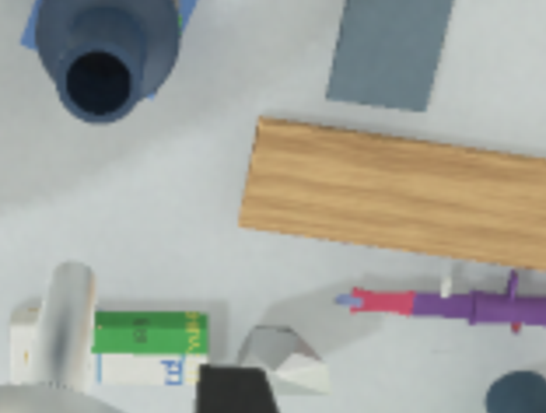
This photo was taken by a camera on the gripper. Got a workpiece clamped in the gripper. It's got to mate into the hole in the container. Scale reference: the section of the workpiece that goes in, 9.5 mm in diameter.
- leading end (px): (73, 282)
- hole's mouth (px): (98, 83)
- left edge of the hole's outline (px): (66, 76)
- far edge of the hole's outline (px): (93, 114)
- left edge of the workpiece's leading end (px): (49, 277)
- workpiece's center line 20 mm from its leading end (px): (61, 346)
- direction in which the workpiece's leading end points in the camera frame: [0.01, -0.49, 0.87]
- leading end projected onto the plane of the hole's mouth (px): (98, 139)
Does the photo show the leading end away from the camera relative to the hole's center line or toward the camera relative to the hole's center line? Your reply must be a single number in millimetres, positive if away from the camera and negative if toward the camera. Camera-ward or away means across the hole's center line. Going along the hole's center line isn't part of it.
12
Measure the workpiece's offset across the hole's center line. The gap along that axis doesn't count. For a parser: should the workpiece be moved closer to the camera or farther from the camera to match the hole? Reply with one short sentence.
It should be moved closer to the camera.
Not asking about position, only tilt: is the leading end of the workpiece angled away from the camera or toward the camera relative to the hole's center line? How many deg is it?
0.0°
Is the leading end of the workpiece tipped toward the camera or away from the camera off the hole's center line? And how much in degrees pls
0.0°
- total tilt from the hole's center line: 0.0°
